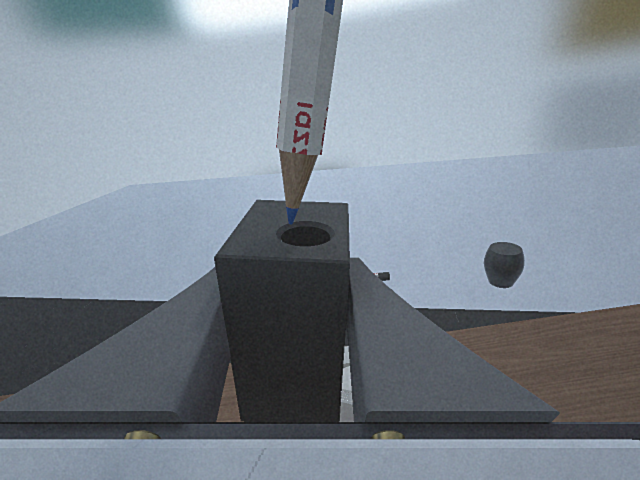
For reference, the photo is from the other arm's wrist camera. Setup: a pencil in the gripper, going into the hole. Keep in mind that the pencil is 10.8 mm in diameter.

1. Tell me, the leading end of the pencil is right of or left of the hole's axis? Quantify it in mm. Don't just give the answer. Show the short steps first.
Leading end at [290, 223], hole at [305, 232]
Gap along the axis ≈ 0.7 mm
Pushed straight in, it lands at [290, 226]
Its miss has a component of 14.7 px left
Scale that way ≈ 4.04 px/mm
Offset = 14.7 / 4.04 = 3.6 mm
Answer: left, 3.6 mm
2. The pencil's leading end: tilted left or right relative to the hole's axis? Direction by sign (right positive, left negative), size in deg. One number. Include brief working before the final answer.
Leading end at [290, 223]
30 mm back along its center line: [305, 93]
If it were straight, that would be at [286, 92]
The difference has a component of 19.0 px right
At about 4.71 px/mm, that's 19.0 / 4.71 = 4.0 mm
Its back end leans asin(4.0 / 30) = 8° that way, so its leading end points left
Answer: -8
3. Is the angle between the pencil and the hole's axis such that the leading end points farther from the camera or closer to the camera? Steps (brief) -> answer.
If it were straight, the pencil would be seen about 66° from end-on
It's seen about 71° from end-on
Its back end leans 71 - 66 = 5° farther from the camera, so its leading end points closer to the camera
Answer: closer
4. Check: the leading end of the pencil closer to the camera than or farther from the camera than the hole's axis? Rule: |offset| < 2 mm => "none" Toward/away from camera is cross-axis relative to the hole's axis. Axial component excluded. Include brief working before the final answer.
Leading end at [290, 223], hole at [305, 232]
Gap along the axis ≈ 0.7 mm
Pushed straight in, it lands at [290, 226]
Its miss has a component of 6.9 px farther from the camera
Scale that way ≈ 1.71 px/mm
Offset = 6.9 / 1.71 = 4.0 mm
Answer: farther
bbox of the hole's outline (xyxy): [280, 222, 330, 244]
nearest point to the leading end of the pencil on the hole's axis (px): [305, 230]
